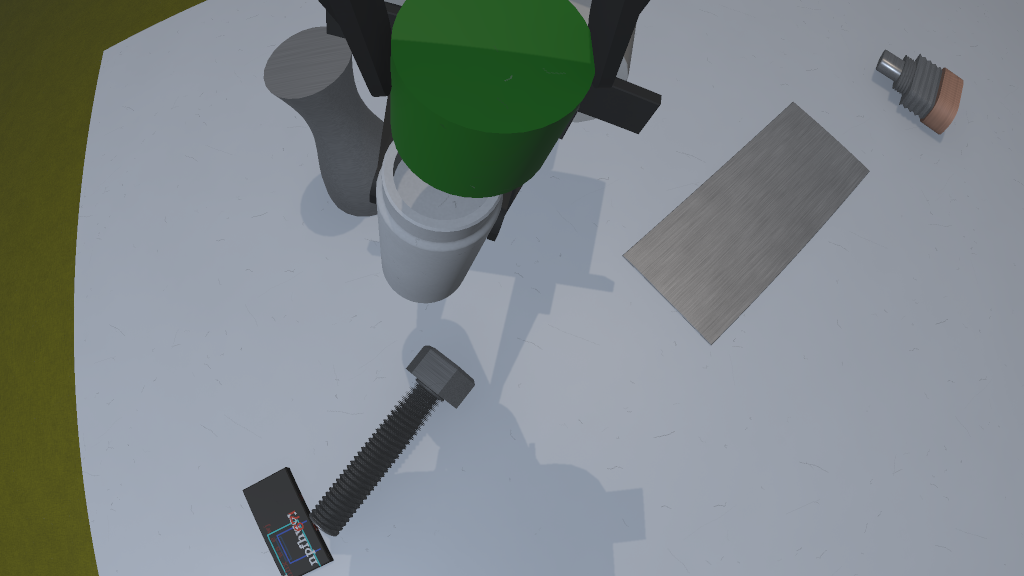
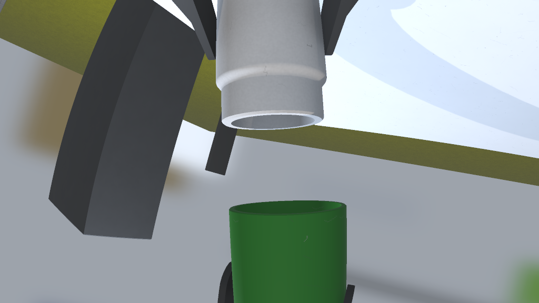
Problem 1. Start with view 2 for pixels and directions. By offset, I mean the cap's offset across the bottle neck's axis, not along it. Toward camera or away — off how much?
2 mm toward the camera.

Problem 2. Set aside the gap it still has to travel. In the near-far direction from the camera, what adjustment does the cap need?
Move it farther from the camera.

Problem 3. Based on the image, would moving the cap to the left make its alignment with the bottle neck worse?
No
